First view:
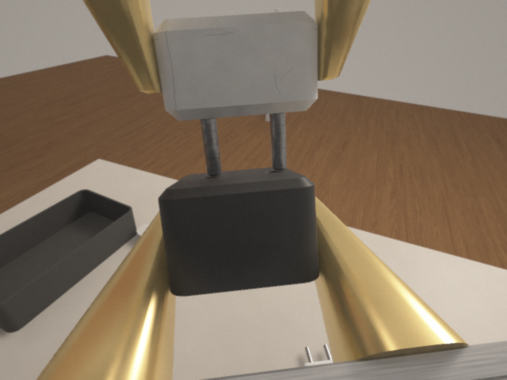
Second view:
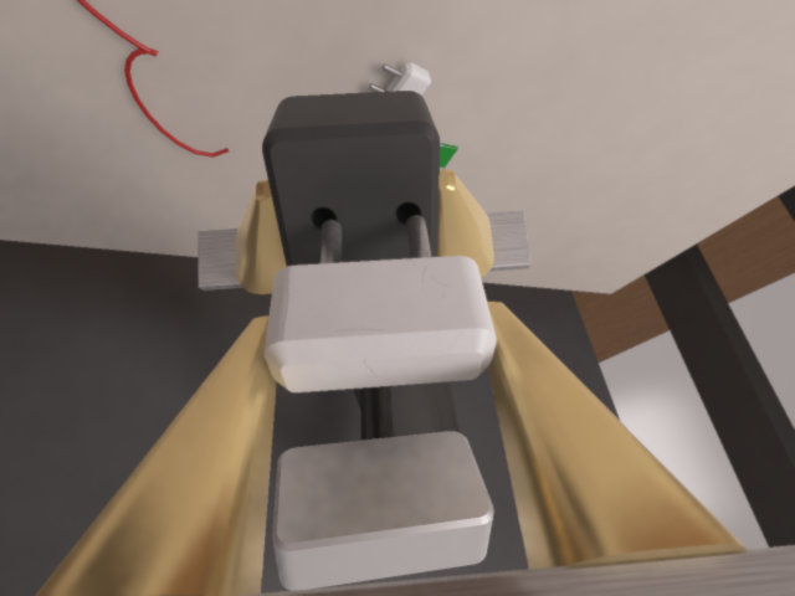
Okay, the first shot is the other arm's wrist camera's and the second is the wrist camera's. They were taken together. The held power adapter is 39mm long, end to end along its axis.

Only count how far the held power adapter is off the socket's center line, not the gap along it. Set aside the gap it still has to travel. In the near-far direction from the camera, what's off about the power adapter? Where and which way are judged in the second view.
It's too far from the camera.
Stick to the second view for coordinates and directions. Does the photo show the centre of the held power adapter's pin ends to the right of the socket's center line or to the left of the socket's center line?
right
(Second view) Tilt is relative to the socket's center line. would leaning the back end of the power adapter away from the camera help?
no
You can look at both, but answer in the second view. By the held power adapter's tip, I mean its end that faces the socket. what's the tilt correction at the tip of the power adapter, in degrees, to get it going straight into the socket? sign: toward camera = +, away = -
-11°
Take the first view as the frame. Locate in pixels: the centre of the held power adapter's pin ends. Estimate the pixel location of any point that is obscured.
(247, 171)
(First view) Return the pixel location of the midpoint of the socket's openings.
(241, 174)
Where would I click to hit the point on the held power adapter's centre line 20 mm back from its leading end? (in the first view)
(241, 100)
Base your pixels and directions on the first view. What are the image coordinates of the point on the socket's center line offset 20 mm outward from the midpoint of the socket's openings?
(235, 105)
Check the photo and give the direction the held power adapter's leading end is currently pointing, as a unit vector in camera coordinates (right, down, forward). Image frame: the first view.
[0.07, 0.94, 0.34]
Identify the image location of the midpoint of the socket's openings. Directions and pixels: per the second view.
(365, 216)
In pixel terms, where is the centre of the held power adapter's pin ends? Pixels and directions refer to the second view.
(373, 224)
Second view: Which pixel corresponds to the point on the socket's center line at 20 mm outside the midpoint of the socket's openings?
(367, 266)
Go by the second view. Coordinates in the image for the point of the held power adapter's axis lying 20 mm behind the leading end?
(377, 289)
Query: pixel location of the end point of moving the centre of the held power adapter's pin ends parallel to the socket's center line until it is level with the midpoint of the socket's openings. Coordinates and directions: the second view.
(373, 222)
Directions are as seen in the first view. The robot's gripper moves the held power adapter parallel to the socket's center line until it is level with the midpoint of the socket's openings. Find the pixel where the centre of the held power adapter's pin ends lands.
(247, 174)
